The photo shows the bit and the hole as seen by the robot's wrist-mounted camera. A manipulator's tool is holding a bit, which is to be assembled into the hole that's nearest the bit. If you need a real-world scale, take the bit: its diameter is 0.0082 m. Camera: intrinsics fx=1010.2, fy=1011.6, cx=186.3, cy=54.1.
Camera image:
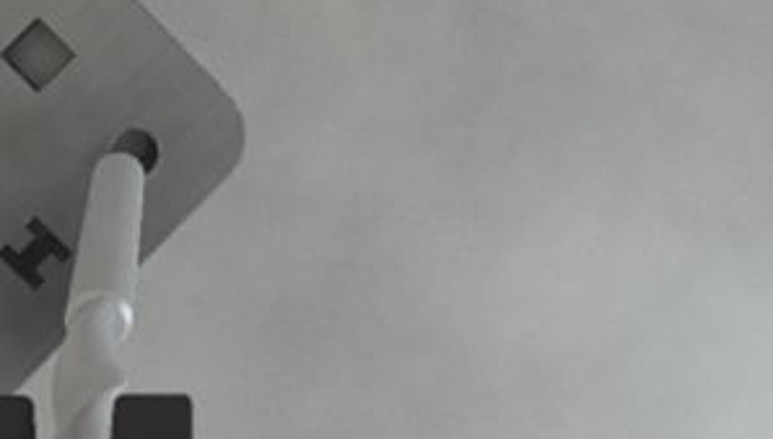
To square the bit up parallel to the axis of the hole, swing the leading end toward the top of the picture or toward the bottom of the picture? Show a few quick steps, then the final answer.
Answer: Leading end at (119, 174)
50 mm back along its center line: (94, 349)
If it were straight, that would be at (145, 226)
The difference has a component of 126.5 px toward the bottom of the picture
At about 8.79 px/mm, that's 126.5 / 8.79 = 14.4 mm
Its back end leans asin(14.4 / 50) = 17° that way, so its leading end points toward the top of the picture
Answer: down
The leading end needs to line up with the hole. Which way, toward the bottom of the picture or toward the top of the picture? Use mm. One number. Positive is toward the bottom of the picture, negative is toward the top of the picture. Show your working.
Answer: Leading end at (119, 174), hole at (135, 154)
Gap along the axis ≈ 11.7 mm
Pushed straight in, it lands at (115, 166)
Its miss has a component of 11.9 px toward the bottom of the picture
Scale that way ≈ 5.76 px/mm
Offset = 11.9 / 5.76 = 2.1 mm
Answer: -2.1
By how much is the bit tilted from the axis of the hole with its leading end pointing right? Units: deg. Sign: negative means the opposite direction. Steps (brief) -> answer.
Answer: Leading end at (119, 174)
50 mm back along its center line: (94, 349)
If it were straight, that would be at (145, 226)
The difference has a component of 49.4 px left
At about 8.79 px/mm, that's 49.4 / 8.79 = 5.6 mm
Its back end leans asin(5.6 / 50) = 6° that way, so its leading end points right
Answer: 6
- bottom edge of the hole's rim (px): (135, 178)
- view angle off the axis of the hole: 7°
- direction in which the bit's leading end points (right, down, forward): [-0.01, -0.29, 0.96]
